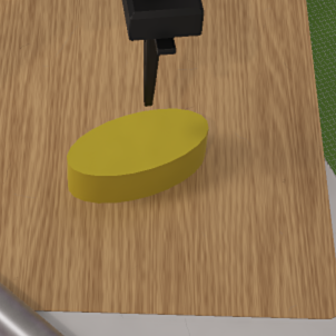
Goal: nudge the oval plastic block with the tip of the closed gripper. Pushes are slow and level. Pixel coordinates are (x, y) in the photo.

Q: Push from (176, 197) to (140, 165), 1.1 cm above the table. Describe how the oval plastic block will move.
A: It slides along with almost no turn.
